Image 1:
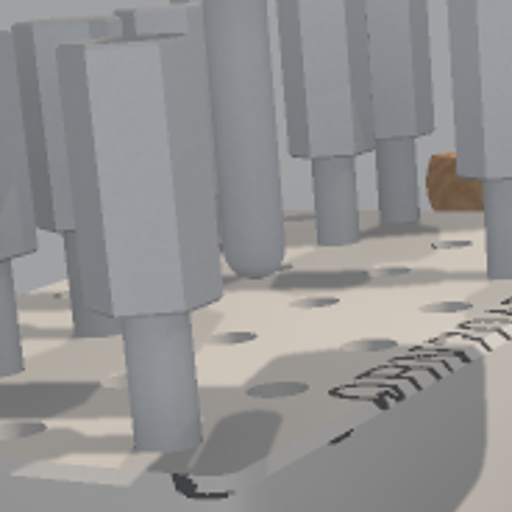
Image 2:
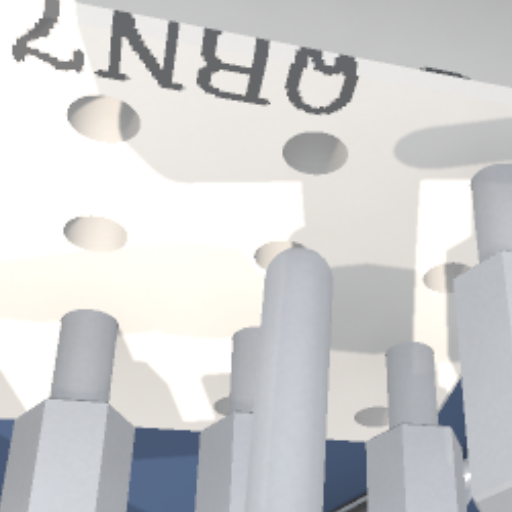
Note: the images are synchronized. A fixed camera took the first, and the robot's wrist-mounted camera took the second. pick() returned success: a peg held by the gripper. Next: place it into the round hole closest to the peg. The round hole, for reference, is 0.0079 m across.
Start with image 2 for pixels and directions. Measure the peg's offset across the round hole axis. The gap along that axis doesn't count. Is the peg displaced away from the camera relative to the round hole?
Yes
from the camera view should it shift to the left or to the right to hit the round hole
to the right
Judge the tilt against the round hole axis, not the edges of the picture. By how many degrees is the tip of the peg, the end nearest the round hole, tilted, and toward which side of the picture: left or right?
3° to the right
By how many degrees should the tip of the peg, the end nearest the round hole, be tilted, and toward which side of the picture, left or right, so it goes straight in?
3° to the left
